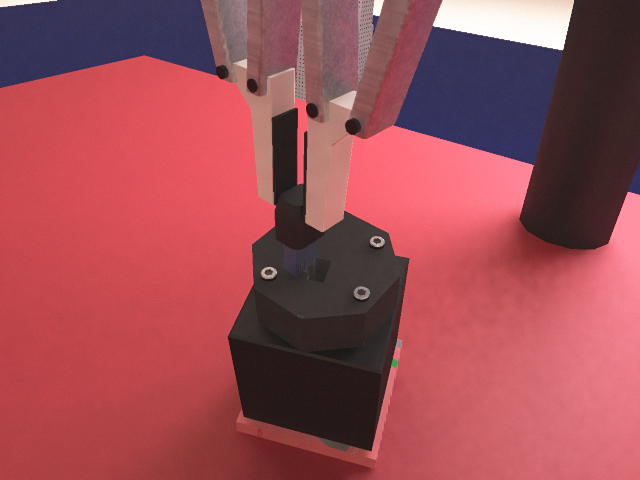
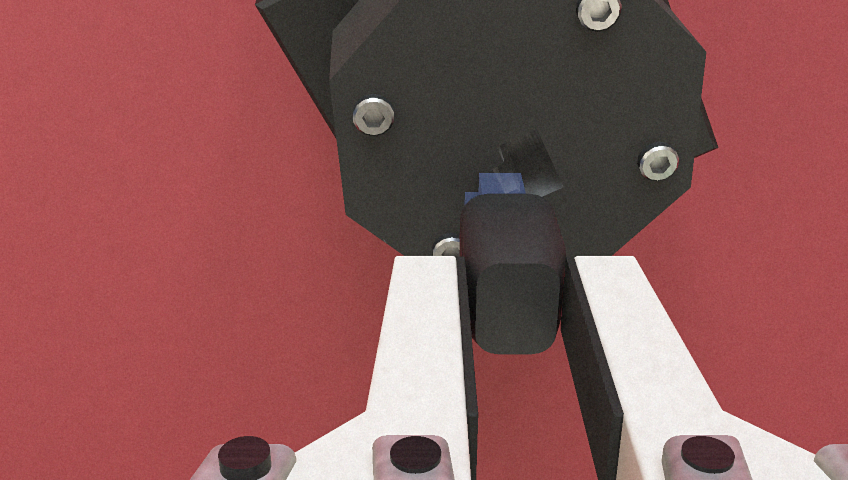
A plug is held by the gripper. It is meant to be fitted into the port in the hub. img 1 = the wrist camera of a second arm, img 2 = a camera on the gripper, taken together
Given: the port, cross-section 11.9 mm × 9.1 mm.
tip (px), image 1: [299, 266]
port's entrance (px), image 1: [319, 270]
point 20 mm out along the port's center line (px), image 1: [319, 233]
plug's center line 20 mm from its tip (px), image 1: [300, 224]
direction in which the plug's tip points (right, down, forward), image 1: [-0.03, 0.80, 0.61]
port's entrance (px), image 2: [530, 167]
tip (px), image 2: [498, 205]
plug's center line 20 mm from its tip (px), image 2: [508, 262]
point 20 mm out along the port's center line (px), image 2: [552, 234]
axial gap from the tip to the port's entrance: 2.8 mm
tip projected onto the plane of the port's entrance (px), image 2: [496, 196]
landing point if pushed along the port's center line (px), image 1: [300, 270]
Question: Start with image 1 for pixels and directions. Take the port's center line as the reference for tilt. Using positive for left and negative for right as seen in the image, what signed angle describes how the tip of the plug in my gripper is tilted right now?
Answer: 2°
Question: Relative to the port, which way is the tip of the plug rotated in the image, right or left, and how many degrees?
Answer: Left, 2 degrees
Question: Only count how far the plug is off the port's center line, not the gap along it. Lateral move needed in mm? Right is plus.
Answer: 7.5 mm
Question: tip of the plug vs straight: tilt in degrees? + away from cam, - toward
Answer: -7°
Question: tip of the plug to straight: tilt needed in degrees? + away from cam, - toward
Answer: +7°
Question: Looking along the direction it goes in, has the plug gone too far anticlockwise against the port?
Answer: No
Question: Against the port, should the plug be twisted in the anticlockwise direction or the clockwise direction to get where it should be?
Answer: anticlockwise
